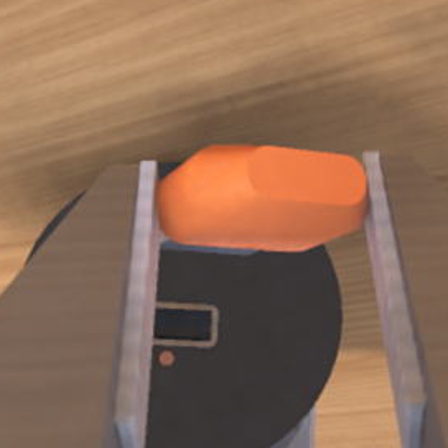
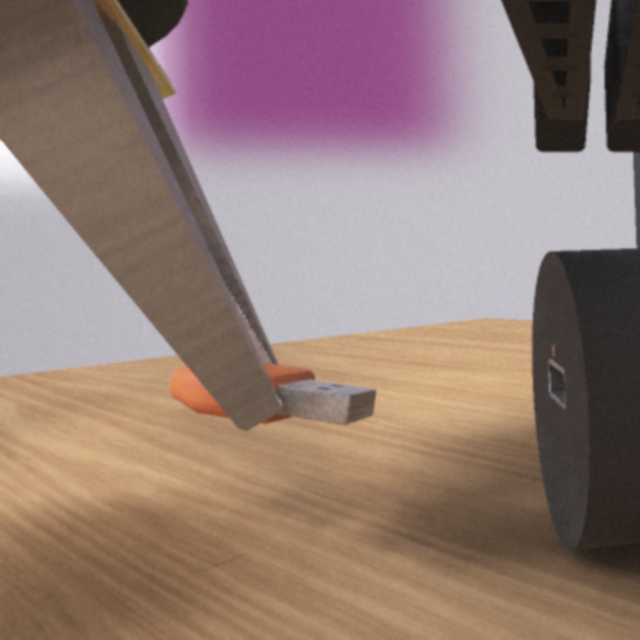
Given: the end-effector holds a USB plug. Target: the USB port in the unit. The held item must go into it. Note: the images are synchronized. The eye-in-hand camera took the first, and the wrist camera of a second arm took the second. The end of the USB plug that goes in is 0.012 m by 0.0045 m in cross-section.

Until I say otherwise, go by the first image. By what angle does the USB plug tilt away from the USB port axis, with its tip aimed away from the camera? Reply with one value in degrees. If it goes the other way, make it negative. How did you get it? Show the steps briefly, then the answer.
Tip at [201, 233]
20 mm back along its center line: [267, 197]
If it were straight, that would be at [205, 160]
The difference has a component of 30.7 px nearer to the camera
At about 9.24 px/mm, that's 30.7 / 9.24 = 3.3 mm
Its rear end leans asin(3.3 / 20) = 9° that way, so its tip points further from the camera
Final answer: 9

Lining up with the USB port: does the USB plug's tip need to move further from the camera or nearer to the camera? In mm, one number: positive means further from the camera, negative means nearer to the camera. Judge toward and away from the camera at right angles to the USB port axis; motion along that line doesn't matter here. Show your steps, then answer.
The first image: tip at [201, 233], USB port at [169, 323]
The second image: tip at [362, 406], USB port at [556, 382]
Let g be the gap along the axis, d the offset away from the first image's camera, and s the offset to the right in the first image
s ≈ 3.9 mm
In the first image it looks 10.4 mm out along the axis: 0.27 g + 0.96 d - 0.05 s = 10.4
In the second image it looks 31.1 mm out along the axis: 0.98 g + 0.02 d + 0.18 s = 31.1
Solving: g = 31.0 mm, d = 2.3 mm
Final answer: -2.3

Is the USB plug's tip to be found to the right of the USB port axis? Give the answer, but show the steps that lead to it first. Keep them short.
Tip at [201, 233], USB port at [169, 323]
Gap along the axis ≈ 30.9 mm
Pushed straight in, it lands at [197, 309]
Its miss has a component of 27.6 px to the right
Scale that way ≈ 6.99 px/mm
Offset = 27.6 / 6.99 = 3.9 mm
Final answer: Yes

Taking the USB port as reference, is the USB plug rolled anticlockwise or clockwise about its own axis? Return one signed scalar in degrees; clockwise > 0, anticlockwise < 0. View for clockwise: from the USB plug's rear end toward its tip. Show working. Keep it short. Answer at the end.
Across its tip, its midline runs from [201, 252] to [201, 214]
Matched to the USB port, that would run from [199, 252] to [203, 214]
So it's rolled about 4° anticlockwise
Final answer: -4

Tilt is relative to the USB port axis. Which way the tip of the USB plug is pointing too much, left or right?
It points too much to the left.

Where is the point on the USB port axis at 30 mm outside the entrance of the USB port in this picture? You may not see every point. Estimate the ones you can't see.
[167, 253]

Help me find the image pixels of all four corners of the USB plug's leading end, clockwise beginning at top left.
[152, 210], [249, 218], [249, 255], [151, 248]

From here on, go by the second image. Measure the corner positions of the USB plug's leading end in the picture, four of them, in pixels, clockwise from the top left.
[350, 395], [377, 389], [373, 416], [345, 425]

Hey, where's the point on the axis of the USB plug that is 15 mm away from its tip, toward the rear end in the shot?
[274, 393]

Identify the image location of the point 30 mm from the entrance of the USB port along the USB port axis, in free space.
[366, 395]

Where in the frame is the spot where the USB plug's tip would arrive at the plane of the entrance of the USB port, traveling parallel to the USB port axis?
[552, 393]

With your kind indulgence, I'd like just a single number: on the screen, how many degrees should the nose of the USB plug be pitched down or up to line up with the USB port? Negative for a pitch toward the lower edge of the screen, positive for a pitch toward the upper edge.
+12°

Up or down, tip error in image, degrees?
Down 12°
